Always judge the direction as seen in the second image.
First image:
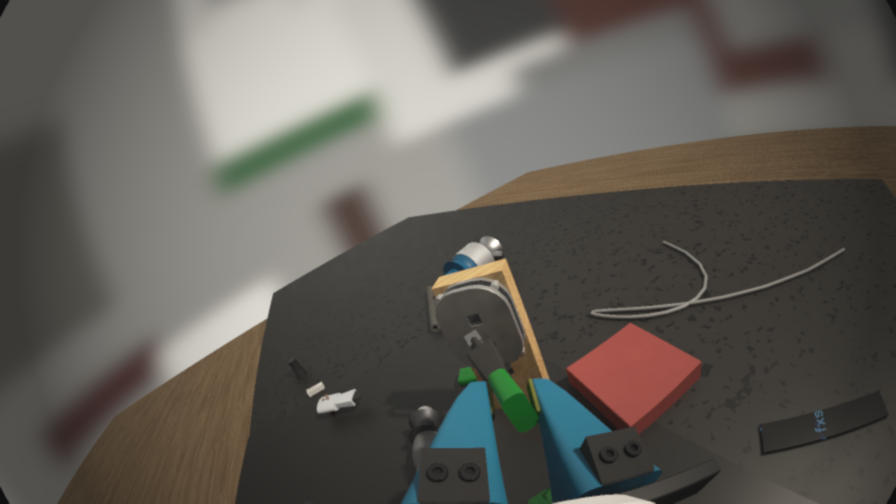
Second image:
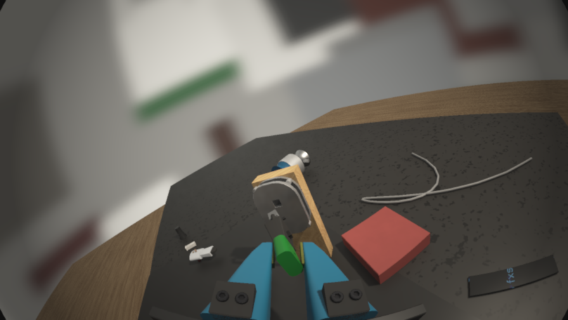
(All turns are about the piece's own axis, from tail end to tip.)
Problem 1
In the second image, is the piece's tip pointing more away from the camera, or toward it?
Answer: Away
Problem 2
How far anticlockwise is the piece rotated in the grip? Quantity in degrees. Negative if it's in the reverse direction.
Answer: 30
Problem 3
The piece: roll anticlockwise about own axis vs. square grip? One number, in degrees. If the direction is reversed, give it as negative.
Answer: 30
